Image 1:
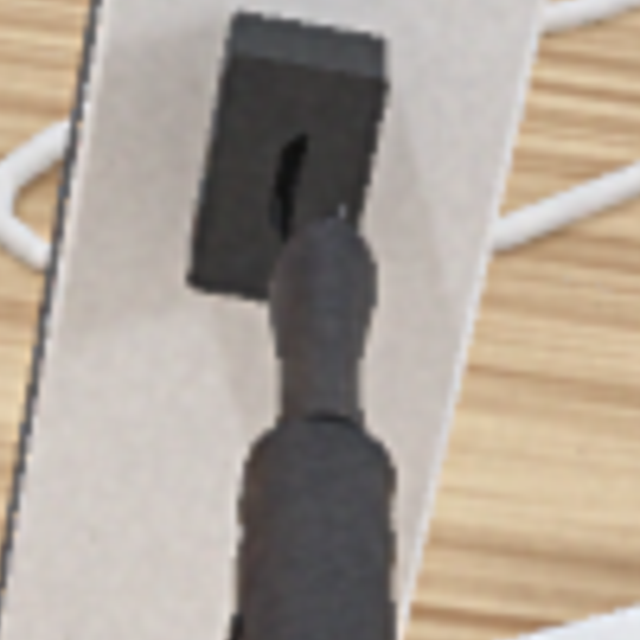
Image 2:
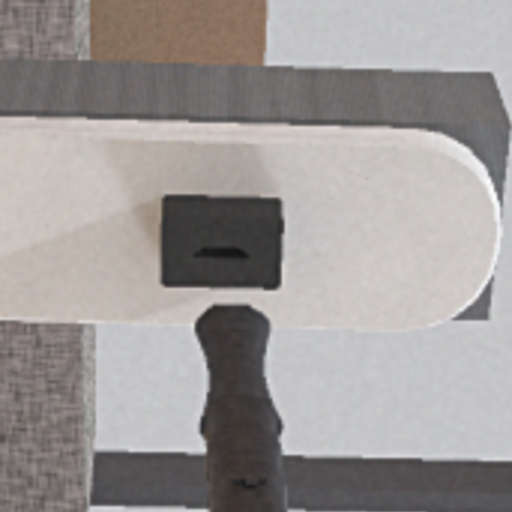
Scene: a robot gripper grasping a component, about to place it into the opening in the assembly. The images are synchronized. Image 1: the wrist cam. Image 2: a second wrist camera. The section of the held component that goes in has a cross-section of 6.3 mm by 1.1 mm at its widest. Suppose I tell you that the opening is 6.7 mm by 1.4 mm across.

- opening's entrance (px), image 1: (286, 186)
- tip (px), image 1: (323, 256)
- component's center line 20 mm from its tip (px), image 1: (319, 415)
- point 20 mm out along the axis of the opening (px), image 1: (281, 344)
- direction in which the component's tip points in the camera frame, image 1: [0.03, -0.53, 0.85]
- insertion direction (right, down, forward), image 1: [0.02, -0.56, 0.83]
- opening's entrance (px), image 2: (221, 252)
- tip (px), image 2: (230, 307)
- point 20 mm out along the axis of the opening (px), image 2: (222, 327)
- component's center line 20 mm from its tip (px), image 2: (237, 388)
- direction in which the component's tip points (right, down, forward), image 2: [-0.03, -0.56, 0.83]
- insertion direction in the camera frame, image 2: [-0.01, -0.57, 0.82]
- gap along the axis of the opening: 10.7 mm
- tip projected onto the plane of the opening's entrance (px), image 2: (230, 268)
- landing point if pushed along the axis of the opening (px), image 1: (325, 174)

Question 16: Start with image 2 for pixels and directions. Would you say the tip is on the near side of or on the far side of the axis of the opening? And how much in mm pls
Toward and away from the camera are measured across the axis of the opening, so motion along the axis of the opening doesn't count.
2.0 mm to the far side

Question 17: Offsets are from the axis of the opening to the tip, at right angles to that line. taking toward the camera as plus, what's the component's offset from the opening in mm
-2.0 mm

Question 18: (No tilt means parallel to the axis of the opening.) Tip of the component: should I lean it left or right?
Right.

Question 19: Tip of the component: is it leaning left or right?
Left.

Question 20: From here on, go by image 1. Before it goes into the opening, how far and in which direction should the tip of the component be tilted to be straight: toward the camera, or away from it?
2° toward the camera
